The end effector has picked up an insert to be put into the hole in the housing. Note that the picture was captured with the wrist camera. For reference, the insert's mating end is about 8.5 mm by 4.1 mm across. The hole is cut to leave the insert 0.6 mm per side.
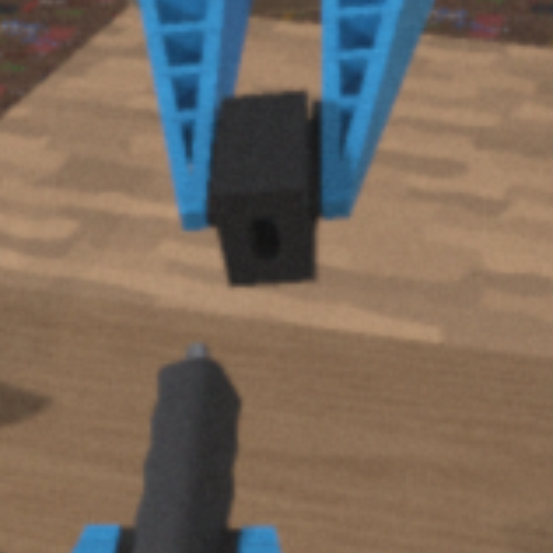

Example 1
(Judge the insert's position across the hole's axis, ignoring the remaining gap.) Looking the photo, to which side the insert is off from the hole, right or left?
Left

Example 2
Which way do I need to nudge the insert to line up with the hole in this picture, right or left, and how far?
Right, 8.4 mm

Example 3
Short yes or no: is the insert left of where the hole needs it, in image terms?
Yes

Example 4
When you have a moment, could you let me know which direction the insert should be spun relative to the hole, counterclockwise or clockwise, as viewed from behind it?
Clockwise

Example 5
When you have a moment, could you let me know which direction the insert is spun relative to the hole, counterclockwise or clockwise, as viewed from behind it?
Counterclockwise

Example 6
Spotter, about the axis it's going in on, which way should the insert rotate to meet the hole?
Clockwise

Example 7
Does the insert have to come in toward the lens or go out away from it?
in
